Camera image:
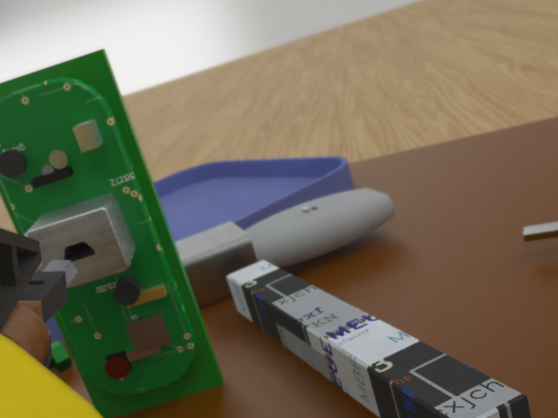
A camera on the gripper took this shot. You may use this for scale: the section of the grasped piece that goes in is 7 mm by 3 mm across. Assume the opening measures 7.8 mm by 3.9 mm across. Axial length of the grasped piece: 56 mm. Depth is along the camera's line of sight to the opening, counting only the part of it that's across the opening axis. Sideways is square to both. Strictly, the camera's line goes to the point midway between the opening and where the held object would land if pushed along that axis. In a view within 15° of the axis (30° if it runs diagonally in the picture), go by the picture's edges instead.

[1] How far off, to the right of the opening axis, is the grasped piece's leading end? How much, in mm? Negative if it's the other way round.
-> -1.4
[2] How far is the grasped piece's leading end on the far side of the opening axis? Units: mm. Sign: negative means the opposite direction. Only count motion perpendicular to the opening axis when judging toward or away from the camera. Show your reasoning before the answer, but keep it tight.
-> Tip at (61, 266), opening at (77, 251)
Gap along the axis ≈ 9.6 mm
Pushed straight in, it lands at (69, 253)
Its miss has a component of 6.1 px to the far side
Scale that way ≈ 3.95 px/mm
Offset = 6.1 / 3.95 = 1.5 mm
Answer: 1.5
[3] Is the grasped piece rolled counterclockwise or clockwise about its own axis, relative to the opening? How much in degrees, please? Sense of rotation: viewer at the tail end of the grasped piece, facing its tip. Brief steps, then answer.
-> Across its tip, its midline runs from (46, 266) to (76, 266)
Matched to the opening, that would run from (47, 270) to (75, 261)
So it's rolled about 17° clockwise
Answer: clockwise, 17 deg
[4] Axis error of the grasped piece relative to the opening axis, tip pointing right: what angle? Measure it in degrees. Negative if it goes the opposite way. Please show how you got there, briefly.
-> Tip at (61, 266)
30 mm back along its center line: (28, 310)
If it were straight, that would be at (31, 316)
The difference has a component of 4.9 px left
At about 5.5 px/mm, that's 4.9 / 5.5 = 0.9 mm
Its tail end leans asin(0.9 / 30) = 2° that way, so its tip points right
Answer: 2
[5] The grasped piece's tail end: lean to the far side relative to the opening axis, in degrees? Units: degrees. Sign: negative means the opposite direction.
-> -1
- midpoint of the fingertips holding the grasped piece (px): (32, 298)
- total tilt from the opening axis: 2 deg
